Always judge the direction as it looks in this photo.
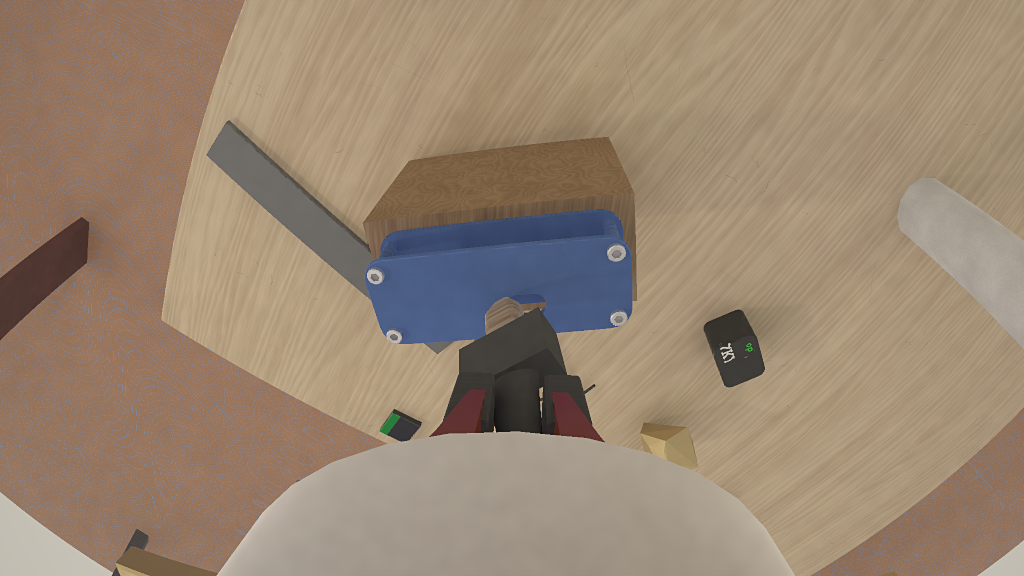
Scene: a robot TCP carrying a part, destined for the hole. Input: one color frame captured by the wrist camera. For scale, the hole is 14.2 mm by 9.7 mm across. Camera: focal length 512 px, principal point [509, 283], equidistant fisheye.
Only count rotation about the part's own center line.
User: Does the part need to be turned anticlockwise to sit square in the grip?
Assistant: no
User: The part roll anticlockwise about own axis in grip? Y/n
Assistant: yes
